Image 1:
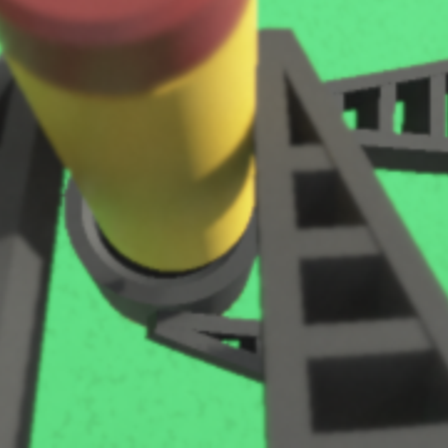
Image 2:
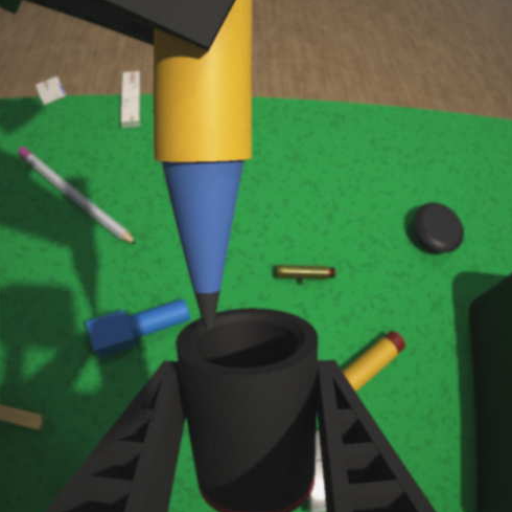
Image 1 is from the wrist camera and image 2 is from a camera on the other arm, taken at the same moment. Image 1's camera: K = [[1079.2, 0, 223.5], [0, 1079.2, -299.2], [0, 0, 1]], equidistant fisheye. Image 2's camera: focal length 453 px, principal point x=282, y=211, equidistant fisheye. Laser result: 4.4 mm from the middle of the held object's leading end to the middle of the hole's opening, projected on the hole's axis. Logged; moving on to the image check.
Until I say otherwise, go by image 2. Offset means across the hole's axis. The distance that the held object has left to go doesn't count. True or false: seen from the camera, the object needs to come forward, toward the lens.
False
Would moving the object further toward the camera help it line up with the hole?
No
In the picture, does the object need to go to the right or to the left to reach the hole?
It needs to go to the right.
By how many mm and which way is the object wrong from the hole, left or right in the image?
7 mm left
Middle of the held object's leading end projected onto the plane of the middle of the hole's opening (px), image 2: x=210, y=346
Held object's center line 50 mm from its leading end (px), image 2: x=202, y=63
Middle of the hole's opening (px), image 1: x=164, y=206
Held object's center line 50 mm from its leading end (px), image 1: x=161, y=151
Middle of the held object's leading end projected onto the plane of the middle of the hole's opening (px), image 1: x=188, y=255
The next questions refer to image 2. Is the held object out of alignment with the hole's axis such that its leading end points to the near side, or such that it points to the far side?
Near side
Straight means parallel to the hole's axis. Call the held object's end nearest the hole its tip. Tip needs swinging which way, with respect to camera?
Away from the camera.
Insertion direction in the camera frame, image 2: [0.02, 0.98, 0.21]
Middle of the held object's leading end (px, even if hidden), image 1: x=188, y=250
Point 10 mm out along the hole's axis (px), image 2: x=244, y=293
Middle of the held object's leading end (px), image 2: x=208, y=327
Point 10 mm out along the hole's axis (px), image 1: x=162, y=192
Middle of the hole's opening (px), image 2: x=246, y=337
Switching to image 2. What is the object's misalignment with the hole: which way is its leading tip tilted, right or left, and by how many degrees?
Left, 2 degrees
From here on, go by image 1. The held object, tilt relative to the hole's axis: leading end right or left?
Right
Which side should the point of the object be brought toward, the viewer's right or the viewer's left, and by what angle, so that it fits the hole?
The viewer's left, 3°
